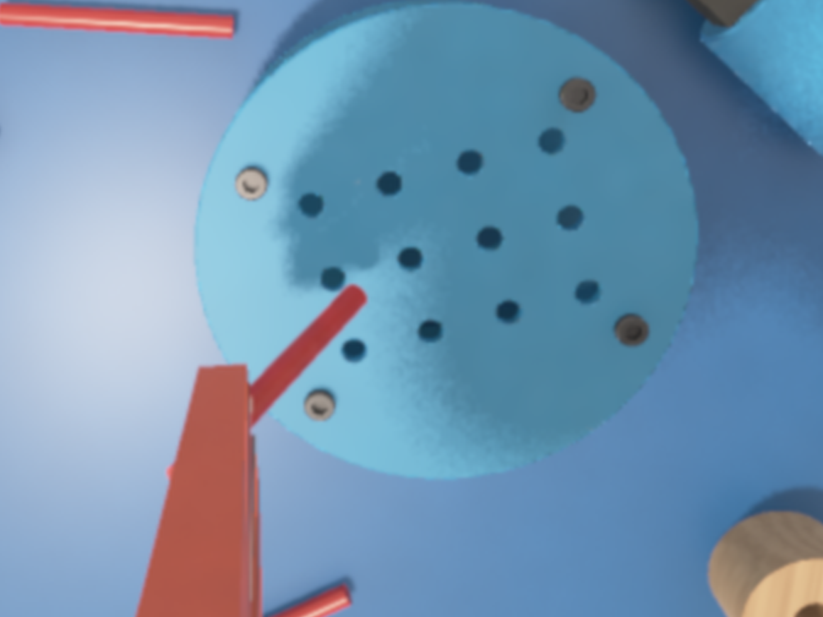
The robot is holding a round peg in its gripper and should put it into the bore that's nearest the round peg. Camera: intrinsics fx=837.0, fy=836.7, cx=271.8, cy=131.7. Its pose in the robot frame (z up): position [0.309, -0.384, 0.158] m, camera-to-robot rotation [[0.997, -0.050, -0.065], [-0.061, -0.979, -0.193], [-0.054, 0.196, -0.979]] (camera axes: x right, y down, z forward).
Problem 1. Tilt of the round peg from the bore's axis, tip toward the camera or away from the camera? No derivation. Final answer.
toward

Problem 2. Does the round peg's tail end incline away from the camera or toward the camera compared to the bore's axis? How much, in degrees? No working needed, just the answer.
away, 12°

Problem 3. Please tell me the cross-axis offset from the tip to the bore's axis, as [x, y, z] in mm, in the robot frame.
[-3.5, -0.4, 0.0]

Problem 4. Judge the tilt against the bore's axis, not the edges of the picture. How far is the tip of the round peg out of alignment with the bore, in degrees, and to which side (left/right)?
33 degrees, right

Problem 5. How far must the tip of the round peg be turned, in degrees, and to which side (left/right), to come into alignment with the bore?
33 degrees, left

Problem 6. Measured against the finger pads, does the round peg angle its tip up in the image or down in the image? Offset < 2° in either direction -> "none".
up

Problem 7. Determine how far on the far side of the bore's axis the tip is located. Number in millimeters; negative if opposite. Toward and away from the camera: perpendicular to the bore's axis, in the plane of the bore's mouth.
-0.2
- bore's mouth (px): (333, 279)
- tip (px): (356, 295)
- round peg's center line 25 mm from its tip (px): (267, 388)
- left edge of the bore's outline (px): (320, 280)
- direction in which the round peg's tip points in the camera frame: [0.56, -0.37, 0.74]
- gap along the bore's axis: 8.3 mm
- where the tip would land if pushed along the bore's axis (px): (353, 276)
